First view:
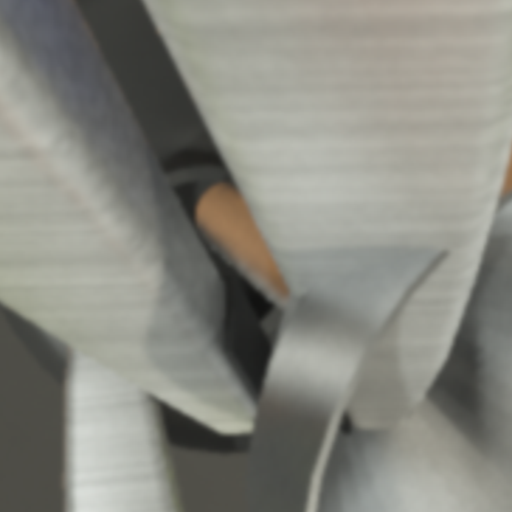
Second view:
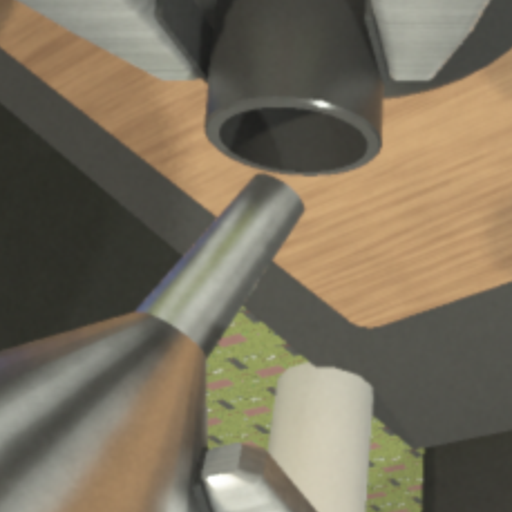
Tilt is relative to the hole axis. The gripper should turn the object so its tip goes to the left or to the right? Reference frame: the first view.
So the tip goes to the right.
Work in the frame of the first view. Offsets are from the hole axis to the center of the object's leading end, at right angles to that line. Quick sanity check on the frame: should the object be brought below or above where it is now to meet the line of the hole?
Below
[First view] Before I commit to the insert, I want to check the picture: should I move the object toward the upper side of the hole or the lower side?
Move it toward the lower side in the picture.
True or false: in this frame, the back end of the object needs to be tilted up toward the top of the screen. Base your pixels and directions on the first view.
True
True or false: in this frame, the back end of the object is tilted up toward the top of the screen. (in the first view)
False
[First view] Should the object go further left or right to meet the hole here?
left
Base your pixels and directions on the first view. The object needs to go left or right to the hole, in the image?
Left
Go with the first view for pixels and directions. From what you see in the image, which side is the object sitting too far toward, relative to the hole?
The right
